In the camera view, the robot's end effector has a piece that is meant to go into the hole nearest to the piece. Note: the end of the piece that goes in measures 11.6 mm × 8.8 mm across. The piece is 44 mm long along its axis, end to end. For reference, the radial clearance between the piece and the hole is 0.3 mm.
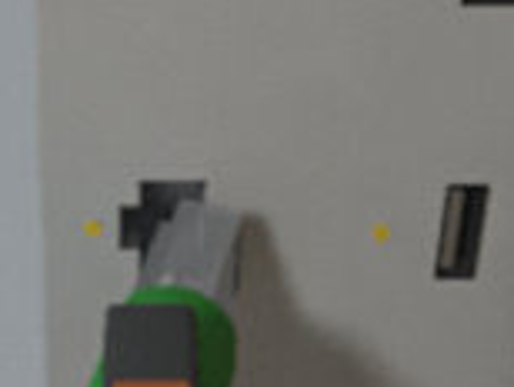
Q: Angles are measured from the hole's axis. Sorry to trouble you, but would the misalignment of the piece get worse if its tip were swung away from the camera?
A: No
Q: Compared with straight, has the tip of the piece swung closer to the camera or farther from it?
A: closer
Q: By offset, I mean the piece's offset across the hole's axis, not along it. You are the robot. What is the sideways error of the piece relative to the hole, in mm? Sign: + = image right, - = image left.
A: +4.3 mm
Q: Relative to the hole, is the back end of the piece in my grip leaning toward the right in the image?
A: No
